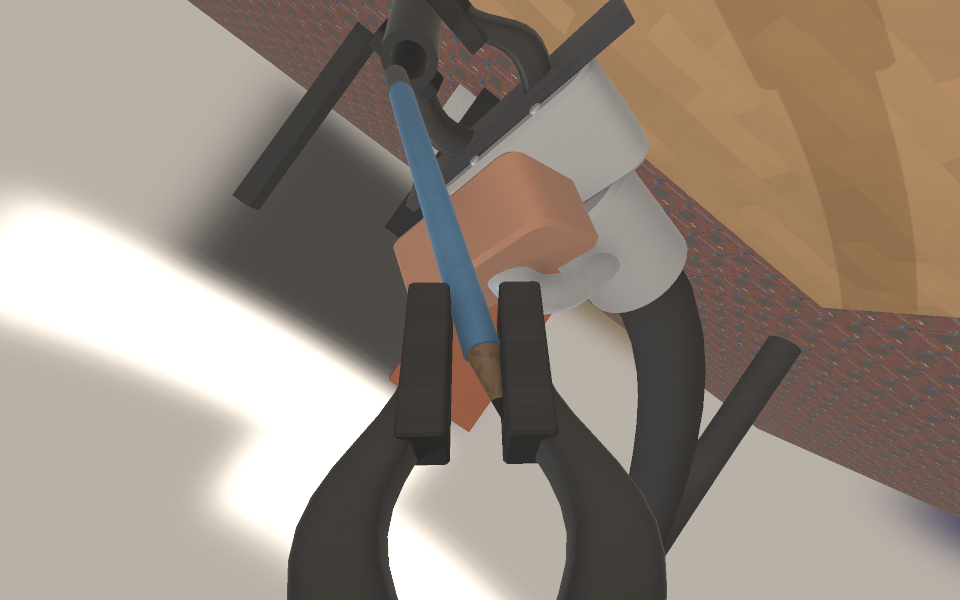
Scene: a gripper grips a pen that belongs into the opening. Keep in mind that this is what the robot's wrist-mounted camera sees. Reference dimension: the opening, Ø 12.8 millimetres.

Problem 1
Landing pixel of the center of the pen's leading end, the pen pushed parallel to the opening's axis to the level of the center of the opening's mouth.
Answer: [397, 62]
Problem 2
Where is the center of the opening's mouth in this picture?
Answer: [409, 60]
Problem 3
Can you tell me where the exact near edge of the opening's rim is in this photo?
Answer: [413, 41]
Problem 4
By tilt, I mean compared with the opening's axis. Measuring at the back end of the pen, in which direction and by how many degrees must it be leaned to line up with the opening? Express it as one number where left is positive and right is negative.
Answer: +14°
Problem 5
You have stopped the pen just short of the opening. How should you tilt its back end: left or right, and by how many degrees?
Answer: Left, 14°
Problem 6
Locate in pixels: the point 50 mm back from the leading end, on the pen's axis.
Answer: [424, 167]
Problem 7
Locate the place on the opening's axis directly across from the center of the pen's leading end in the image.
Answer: [407, 73]
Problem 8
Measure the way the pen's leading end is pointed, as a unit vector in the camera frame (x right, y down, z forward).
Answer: [-0.26, -0.79, 0.55]
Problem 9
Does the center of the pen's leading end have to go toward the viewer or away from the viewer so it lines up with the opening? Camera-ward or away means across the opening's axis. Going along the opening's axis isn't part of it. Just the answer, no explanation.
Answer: toward
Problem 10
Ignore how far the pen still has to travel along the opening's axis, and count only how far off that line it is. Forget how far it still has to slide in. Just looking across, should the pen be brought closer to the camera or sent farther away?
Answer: closer
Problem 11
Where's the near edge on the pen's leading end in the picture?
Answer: [396, 66]
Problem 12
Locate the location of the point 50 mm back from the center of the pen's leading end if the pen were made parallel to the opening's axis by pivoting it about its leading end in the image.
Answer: [376, 169]
